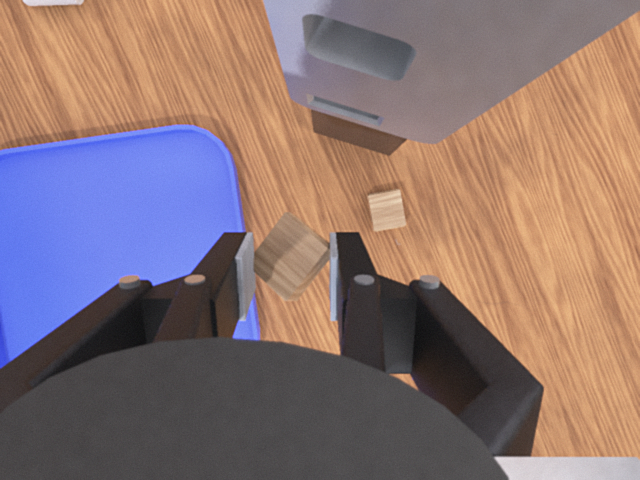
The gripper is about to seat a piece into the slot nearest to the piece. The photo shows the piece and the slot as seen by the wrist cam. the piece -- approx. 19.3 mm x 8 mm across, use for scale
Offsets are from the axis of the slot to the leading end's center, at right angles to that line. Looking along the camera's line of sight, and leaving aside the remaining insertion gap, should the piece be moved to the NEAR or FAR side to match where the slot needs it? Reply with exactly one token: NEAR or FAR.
NEAR
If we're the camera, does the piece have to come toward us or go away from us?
toward us
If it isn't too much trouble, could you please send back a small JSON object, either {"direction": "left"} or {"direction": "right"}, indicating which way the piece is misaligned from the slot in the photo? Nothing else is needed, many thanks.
{"direction": "right"}
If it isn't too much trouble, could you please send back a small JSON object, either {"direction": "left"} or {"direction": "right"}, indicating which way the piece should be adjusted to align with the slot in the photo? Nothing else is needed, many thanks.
{"direction": "left"}
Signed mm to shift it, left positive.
1 mm
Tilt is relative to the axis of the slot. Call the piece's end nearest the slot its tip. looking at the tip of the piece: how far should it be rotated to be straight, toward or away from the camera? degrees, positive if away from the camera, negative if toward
+4°
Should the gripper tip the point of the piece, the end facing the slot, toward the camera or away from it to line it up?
Away from it
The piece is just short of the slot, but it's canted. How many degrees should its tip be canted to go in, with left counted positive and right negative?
+20°
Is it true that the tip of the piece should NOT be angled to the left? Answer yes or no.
no
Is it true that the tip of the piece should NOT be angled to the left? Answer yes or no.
no
